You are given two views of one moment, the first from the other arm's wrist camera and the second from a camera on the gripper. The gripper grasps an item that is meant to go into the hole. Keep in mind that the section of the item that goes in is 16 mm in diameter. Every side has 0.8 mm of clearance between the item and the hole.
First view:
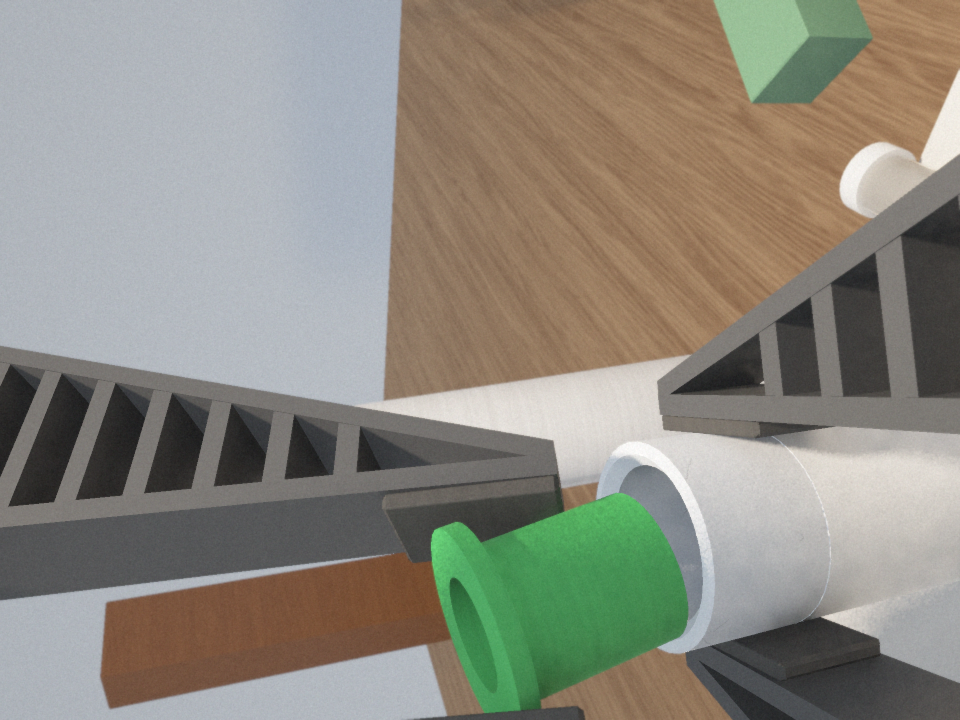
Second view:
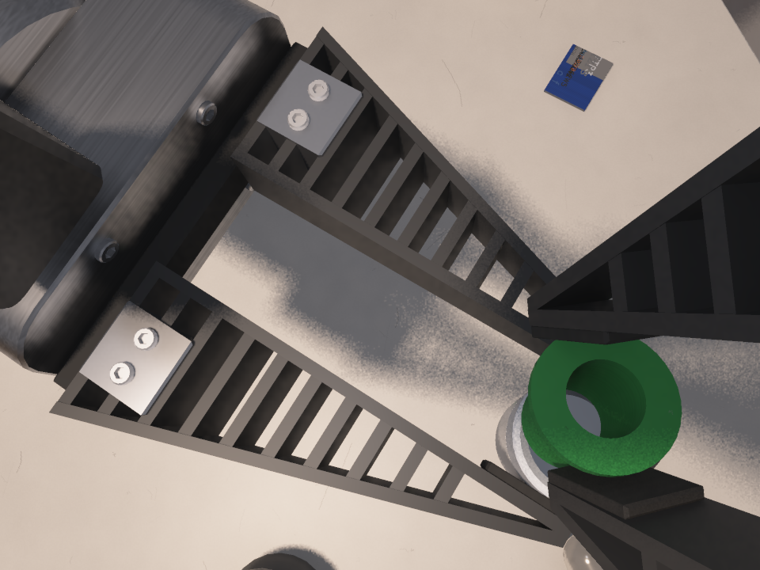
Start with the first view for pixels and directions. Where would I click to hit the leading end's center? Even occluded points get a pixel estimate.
[641, 564]
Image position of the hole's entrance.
[645, 545]
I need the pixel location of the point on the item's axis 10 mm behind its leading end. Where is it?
[559, 598]
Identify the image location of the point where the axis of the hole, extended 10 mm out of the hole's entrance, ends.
[565, 561]
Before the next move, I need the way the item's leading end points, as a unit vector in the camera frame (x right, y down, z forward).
[0.91, -0.26, 0.32]
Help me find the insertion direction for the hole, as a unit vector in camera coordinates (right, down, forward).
[0.93, -0.09, 0.35]
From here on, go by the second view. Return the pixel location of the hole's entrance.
[579, 438]
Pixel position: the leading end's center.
[567, 422]
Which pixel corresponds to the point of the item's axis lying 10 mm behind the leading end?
[585, 411]
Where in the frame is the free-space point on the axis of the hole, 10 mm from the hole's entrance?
[591, 437]
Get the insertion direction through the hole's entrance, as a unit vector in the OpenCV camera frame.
[0.12, 0.26, 0.96]
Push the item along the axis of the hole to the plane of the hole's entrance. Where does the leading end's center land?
[564, 423]
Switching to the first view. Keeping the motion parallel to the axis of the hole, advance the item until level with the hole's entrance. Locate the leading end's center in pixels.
[663, 560]
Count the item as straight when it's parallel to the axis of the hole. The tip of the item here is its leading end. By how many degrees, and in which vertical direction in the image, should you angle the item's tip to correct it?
9° down
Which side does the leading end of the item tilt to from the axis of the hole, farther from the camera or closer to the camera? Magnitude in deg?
4° closer
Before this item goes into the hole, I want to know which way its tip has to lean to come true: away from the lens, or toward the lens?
Away from the lens
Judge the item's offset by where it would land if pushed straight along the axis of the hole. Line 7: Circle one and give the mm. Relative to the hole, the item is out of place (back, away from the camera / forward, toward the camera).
Forward, toward the camera, 3.0 mm
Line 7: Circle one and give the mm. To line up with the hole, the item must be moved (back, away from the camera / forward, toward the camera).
Back, away from the camera, 3.0 mm
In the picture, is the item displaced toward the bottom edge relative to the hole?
Yes
